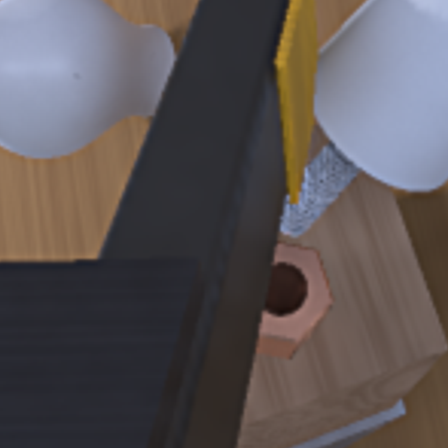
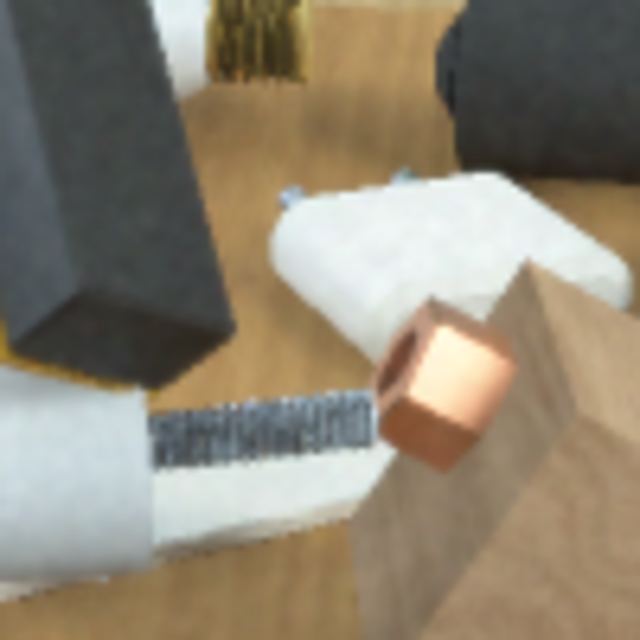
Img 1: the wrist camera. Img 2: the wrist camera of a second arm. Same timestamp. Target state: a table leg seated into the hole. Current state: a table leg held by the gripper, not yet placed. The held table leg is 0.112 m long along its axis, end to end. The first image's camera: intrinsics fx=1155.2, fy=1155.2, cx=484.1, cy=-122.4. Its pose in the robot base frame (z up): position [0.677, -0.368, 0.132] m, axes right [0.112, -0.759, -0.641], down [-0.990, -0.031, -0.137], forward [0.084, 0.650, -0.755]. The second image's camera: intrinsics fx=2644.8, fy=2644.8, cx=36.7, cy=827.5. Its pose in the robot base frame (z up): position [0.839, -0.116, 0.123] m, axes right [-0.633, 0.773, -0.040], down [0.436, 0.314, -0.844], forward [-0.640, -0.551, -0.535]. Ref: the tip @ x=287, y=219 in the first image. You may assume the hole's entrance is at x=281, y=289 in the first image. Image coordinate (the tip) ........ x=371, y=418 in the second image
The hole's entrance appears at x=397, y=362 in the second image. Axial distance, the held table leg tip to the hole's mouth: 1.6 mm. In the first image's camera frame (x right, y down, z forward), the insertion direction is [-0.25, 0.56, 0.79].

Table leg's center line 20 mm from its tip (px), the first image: x=368, y=130
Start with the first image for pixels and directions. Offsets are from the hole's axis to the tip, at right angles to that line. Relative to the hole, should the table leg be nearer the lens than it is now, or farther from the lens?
Nearer
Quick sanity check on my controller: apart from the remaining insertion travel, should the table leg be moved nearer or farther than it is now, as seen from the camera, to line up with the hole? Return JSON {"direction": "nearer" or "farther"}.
{"direction": "nearer"}
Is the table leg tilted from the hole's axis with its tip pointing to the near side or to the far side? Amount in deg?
28.3 degrees to the near side
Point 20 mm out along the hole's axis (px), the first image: x=299, y=243
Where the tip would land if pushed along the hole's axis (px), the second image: x=385, y=426
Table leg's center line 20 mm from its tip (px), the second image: x=164, y=441
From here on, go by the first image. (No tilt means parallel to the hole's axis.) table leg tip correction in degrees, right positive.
17.8
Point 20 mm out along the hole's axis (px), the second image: x=220, y=267
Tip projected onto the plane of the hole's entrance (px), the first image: x=286, y=222
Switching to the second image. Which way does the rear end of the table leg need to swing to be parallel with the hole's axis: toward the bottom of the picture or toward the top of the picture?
Up
